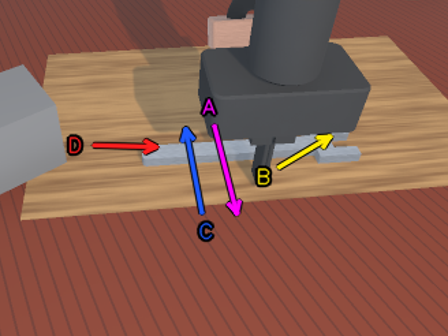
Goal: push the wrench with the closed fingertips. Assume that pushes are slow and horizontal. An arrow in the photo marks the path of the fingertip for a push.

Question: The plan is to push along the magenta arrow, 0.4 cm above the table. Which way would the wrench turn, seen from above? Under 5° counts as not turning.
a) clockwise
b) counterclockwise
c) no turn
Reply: b
